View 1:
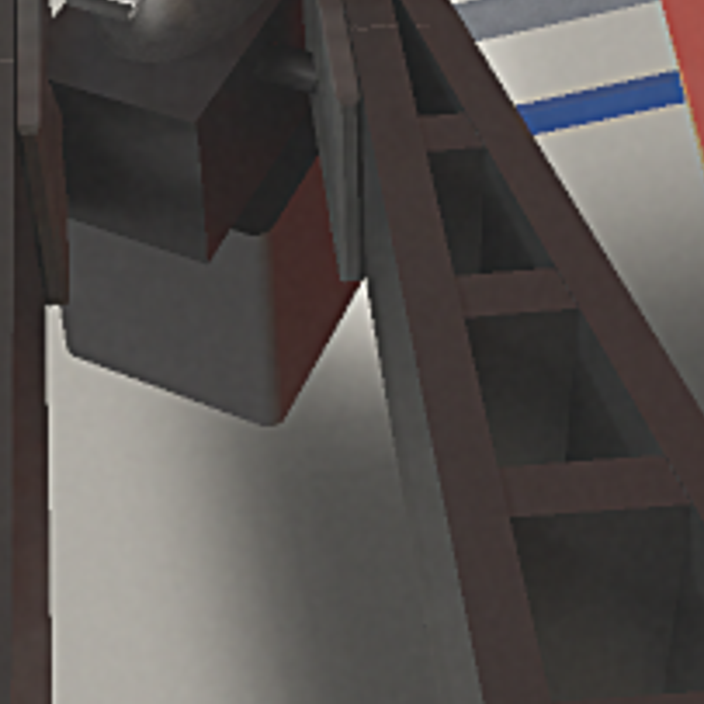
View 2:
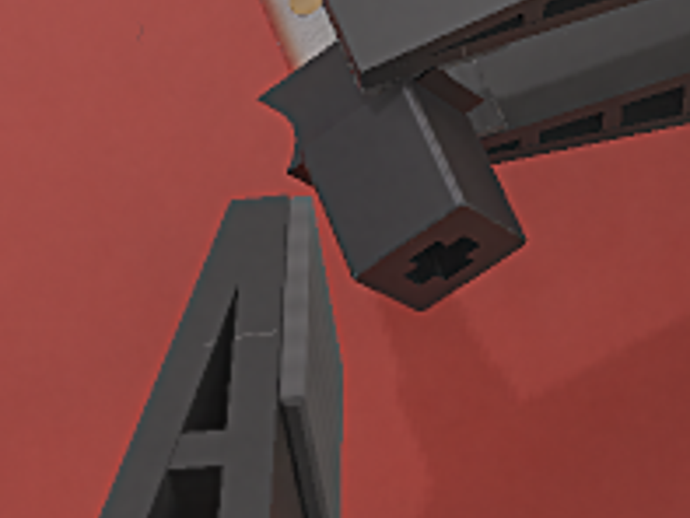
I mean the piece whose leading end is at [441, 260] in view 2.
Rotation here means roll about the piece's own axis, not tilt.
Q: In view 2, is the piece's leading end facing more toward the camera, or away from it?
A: Toward
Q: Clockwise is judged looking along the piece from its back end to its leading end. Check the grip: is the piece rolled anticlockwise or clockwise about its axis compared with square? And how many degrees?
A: Clockwise, 30.2 degrees
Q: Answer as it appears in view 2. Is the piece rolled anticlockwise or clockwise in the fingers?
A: Anticlockwise
